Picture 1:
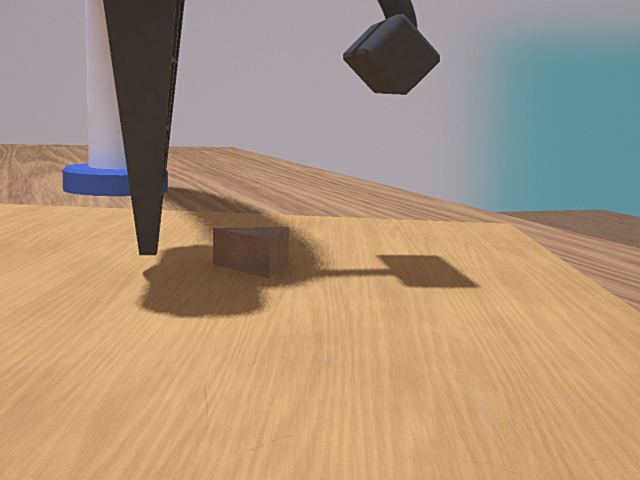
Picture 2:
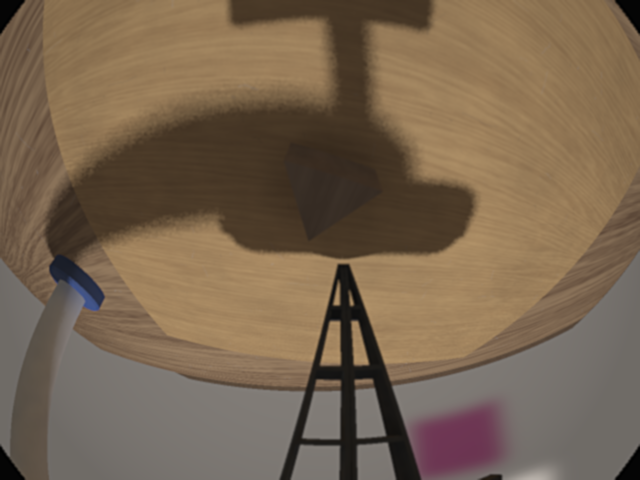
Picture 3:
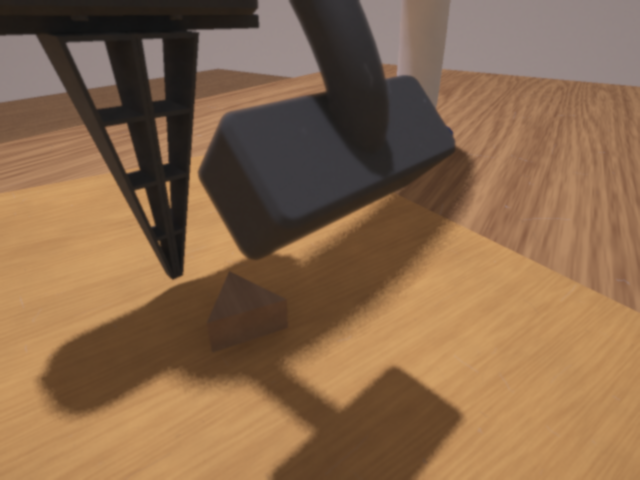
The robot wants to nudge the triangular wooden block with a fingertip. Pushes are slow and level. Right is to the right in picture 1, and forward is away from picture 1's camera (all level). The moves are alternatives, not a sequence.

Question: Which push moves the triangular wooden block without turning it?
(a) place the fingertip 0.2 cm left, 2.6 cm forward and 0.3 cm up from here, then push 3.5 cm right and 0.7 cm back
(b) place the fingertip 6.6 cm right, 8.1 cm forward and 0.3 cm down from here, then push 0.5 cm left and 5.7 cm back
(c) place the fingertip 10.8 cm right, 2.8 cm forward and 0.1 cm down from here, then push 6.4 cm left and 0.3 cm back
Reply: (a)

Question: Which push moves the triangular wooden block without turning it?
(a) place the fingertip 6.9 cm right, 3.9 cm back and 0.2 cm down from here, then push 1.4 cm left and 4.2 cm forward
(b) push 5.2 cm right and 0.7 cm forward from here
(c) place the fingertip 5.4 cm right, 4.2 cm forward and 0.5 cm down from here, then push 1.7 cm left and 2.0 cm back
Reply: (a)

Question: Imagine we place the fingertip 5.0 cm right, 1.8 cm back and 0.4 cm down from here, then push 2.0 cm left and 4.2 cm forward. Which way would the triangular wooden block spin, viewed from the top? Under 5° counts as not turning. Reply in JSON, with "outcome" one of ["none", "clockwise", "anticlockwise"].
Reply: {"outcome": "clockwise"}

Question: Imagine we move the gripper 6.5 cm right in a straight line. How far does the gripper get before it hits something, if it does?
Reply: About 4.1 cm

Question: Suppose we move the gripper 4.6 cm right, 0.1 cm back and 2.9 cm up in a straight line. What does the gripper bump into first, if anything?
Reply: Nothing

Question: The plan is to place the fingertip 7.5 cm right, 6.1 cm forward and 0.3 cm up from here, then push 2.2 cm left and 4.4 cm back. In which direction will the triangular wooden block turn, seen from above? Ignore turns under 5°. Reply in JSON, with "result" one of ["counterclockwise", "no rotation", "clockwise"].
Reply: {"result": "clockwise"}

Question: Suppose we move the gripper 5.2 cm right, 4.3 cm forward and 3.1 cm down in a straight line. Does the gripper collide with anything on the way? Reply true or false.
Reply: true

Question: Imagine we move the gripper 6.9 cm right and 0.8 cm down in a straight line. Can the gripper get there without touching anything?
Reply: No.

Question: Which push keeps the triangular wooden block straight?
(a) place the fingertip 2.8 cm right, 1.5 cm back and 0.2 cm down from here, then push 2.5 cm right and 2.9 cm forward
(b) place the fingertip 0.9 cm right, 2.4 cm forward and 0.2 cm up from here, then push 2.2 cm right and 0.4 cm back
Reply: (b)
